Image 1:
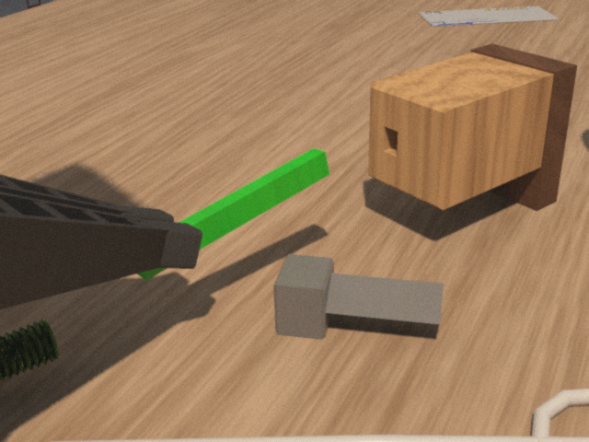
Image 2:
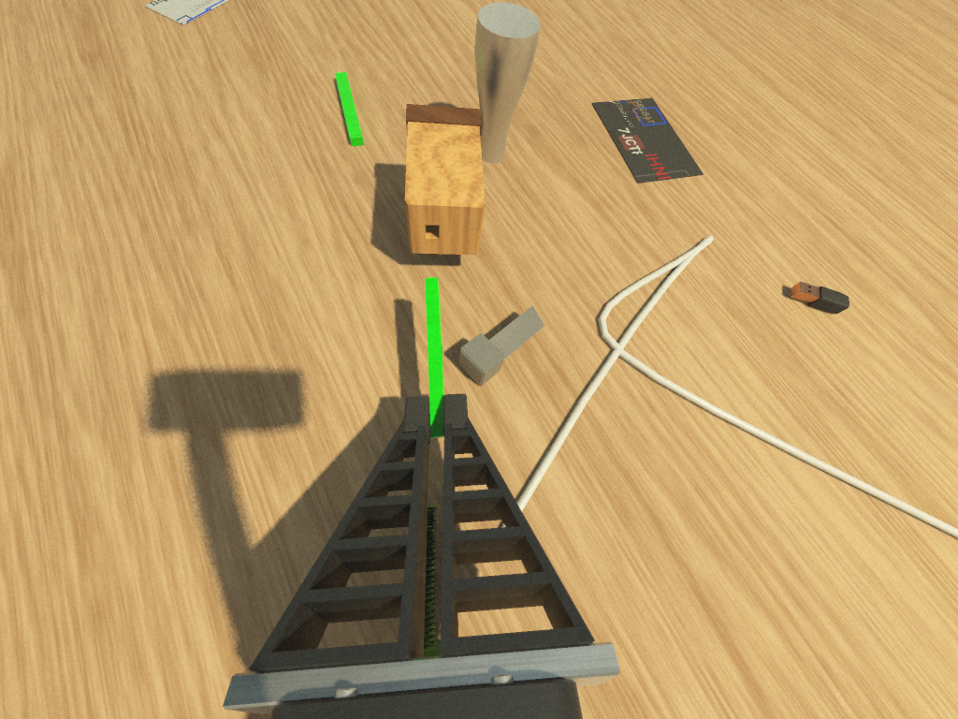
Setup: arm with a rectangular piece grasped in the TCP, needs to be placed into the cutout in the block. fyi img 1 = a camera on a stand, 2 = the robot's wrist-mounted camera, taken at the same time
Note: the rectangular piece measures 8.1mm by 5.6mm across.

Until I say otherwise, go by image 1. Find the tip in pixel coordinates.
[321, 161]
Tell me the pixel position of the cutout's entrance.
[390, 141]
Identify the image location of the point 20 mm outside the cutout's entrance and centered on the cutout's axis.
[345, 157]
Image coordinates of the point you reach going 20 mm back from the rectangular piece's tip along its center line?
[273, 188]
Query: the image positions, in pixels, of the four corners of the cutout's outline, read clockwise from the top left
[384, 126], [397, 131], [396, 156], [383, 151]
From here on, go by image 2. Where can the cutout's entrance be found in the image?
[432, 232]
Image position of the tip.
[432, 281]
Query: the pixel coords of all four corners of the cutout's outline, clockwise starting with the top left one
[425, 224], [439, 225], [439, 238], [425, 238]
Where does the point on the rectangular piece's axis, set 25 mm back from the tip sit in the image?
[434, 334]
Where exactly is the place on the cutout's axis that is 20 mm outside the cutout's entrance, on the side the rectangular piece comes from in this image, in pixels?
[432, 265]
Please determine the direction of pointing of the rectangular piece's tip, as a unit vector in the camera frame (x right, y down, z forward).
[-0.07, -0.97, 0.24]
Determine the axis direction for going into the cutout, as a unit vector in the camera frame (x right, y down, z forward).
[-0.05, -0.92, 0.39]
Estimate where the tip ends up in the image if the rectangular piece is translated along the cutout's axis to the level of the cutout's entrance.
[432, 229]
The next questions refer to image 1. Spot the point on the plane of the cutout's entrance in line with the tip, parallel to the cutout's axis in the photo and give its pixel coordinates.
[390, 137]
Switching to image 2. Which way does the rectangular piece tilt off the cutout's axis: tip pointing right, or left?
left
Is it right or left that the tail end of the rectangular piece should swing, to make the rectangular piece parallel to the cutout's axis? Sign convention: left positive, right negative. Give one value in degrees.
2
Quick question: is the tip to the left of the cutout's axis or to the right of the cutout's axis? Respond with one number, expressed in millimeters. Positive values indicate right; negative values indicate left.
0.0
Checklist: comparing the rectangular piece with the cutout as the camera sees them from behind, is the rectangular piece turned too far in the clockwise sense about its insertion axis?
No
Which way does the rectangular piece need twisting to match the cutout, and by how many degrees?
Clockwise, 6°
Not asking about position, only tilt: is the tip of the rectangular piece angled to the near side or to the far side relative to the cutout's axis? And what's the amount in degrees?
9 deg to the near side
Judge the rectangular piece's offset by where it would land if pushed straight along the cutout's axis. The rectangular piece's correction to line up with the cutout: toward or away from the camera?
Away
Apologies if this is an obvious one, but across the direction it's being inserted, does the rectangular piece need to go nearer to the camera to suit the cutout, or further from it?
further
